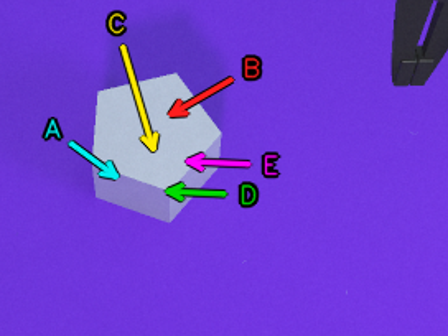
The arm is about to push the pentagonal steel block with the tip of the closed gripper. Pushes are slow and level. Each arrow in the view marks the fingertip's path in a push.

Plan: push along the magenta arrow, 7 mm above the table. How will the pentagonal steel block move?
It slides along with almost no turn.
